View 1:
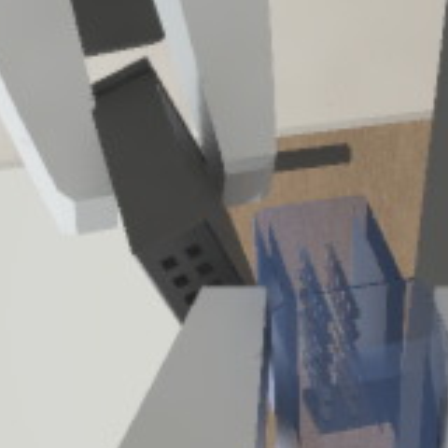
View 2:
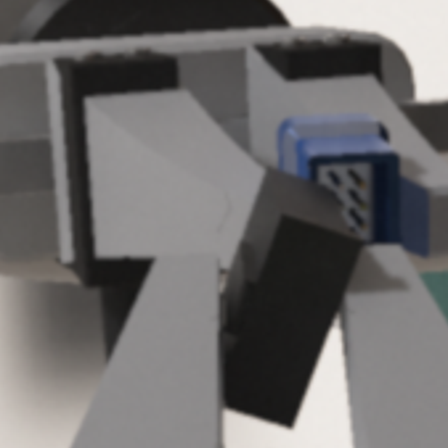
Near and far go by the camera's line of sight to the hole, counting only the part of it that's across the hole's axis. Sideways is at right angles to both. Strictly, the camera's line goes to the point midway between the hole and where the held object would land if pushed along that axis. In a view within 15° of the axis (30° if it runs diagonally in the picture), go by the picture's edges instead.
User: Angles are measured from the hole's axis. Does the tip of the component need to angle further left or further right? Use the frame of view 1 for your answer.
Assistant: Further left
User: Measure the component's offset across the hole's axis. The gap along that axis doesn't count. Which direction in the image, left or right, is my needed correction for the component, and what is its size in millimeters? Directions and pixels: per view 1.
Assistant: Right, 9.7 mm
